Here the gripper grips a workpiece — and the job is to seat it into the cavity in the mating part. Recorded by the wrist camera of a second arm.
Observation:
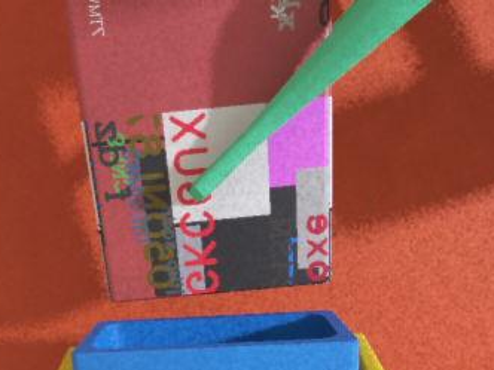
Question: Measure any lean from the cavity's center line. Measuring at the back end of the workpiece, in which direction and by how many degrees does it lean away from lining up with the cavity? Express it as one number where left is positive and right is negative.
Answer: +2°

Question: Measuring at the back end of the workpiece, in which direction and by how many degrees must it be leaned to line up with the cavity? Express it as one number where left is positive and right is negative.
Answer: -2°

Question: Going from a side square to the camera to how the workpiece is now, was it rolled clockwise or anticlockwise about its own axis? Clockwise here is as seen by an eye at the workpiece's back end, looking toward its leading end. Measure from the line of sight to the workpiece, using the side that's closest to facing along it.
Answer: anticlockwise

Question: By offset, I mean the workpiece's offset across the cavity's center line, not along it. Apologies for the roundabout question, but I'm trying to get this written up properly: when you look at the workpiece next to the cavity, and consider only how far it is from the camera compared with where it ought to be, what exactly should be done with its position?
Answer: Move it closer to the camera

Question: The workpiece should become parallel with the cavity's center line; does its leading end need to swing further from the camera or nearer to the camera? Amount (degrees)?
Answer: nearer, 5°

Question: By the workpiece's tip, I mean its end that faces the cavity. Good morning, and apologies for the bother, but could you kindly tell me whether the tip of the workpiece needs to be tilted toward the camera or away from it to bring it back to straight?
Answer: Toward

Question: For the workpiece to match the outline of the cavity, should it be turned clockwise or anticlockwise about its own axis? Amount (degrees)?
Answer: clockwise, 3°
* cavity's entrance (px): [213, 329]
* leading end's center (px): [218, 283]
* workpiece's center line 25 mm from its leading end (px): [210, 186]
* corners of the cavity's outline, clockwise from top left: [107, 323], [321, 312], [341, 337], [87, 349]
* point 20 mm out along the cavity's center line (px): [209, 255]
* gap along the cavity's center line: 1.19 cm
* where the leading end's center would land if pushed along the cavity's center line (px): [220, 325]
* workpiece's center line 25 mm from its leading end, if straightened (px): [213, 186]
